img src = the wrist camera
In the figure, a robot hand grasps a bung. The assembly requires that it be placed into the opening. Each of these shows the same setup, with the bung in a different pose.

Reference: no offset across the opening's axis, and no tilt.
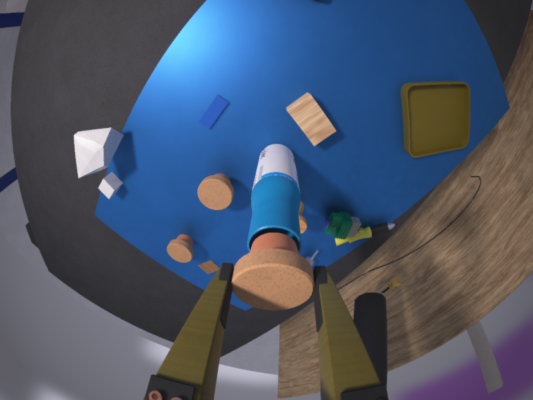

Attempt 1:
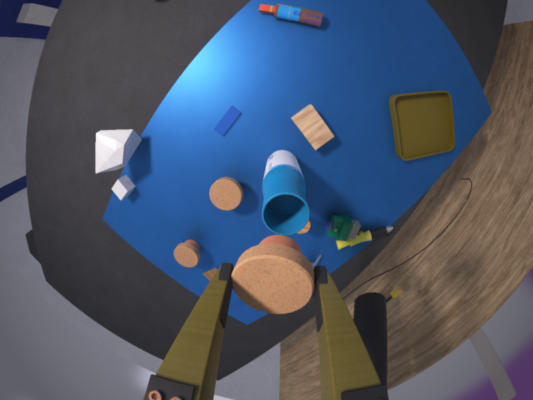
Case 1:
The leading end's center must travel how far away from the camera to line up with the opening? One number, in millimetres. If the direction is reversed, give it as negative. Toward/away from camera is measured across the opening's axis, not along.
-12.2

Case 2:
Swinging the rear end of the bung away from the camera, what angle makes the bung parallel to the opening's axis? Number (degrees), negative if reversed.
1.0

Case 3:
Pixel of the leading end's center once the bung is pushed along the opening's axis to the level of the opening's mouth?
[279, 230]

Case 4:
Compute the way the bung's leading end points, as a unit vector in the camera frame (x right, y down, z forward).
[0.18, -0.38, 0.91]

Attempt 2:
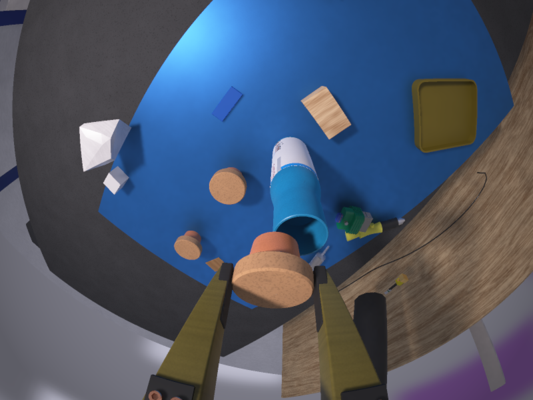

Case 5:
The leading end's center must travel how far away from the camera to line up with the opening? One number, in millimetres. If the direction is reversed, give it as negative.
-5.2

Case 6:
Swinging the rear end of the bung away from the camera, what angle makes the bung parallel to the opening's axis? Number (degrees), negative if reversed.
-4.6

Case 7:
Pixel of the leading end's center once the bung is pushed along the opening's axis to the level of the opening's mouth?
[275, 244]

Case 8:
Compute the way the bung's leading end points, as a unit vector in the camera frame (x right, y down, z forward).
[0.08, -0.60, 0.79]
